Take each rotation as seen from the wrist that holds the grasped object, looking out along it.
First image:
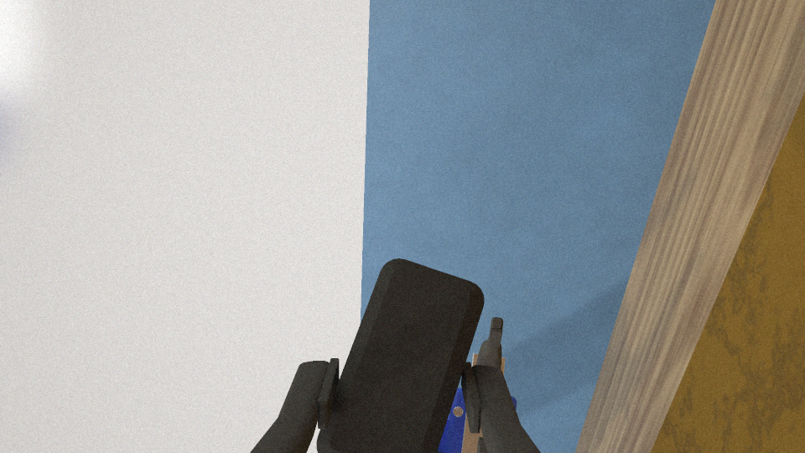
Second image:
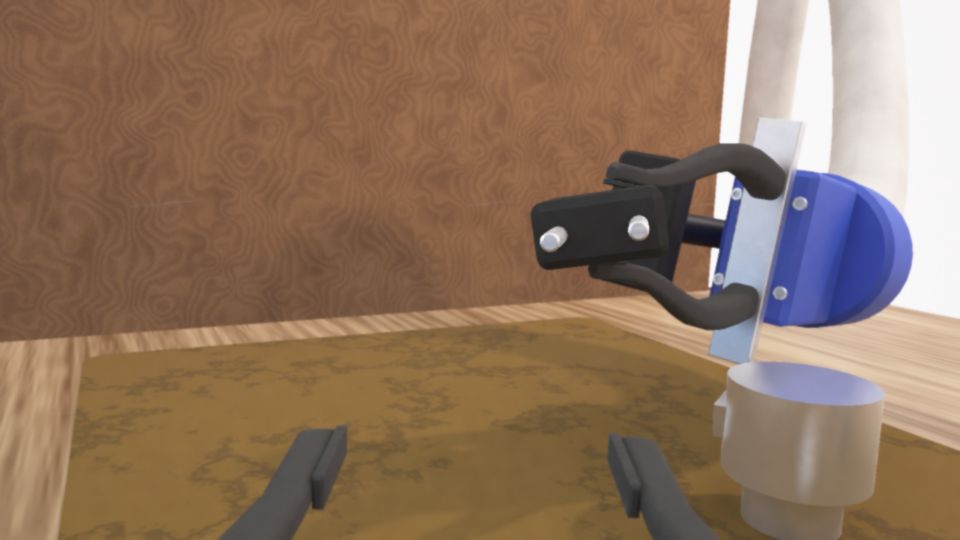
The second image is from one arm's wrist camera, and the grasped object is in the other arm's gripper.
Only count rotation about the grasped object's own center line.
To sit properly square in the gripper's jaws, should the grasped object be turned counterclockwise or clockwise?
counterclockwise
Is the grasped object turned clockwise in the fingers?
yes
